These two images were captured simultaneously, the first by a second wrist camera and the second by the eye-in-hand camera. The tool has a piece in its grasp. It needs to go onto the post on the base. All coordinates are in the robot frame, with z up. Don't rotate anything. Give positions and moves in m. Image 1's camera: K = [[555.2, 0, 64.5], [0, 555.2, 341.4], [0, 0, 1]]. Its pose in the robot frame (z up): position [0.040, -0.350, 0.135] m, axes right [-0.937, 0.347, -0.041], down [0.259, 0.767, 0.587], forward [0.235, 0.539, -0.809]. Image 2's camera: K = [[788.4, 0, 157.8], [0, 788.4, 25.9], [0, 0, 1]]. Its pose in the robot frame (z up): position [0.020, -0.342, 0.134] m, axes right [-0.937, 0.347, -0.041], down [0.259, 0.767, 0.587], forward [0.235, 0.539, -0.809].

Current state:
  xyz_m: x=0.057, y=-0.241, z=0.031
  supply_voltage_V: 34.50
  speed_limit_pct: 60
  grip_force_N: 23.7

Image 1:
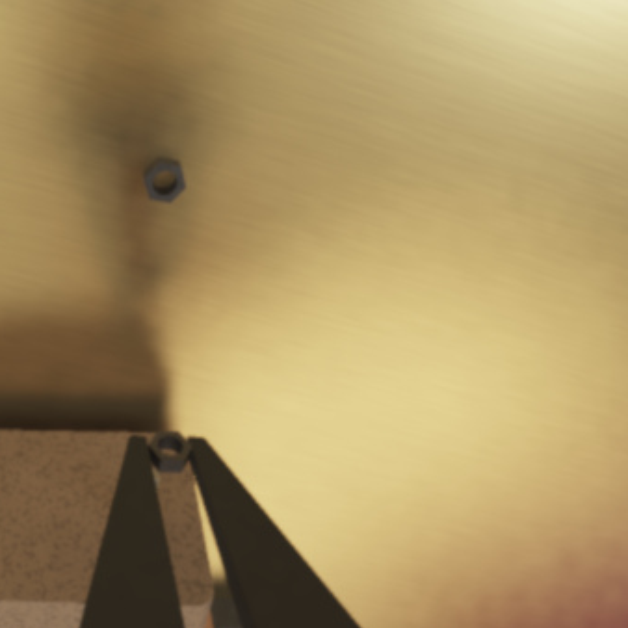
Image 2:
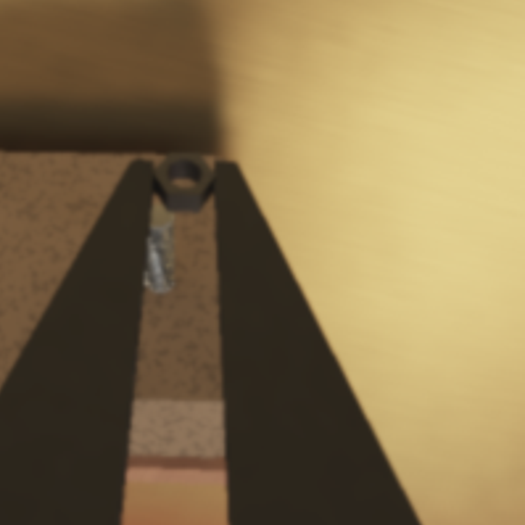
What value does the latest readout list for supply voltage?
34.50 V
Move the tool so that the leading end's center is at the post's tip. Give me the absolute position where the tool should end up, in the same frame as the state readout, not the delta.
x=0.063, y=-0.236, z=0.031
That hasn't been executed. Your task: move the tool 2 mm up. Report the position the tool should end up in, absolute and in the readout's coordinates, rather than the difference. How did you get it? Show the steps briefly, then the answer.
Now at x=0.057, y=-0.241, z=0.031
Move by x=0.000, y=0.000, z=0.002
x: 0.057 + 0.000 = 0.057
y: -0.241 + 0.000 = -0.241
z: 0.031 + 0.002 = 0.033
Answer: x=0.057, y=-0.241, z=0.033
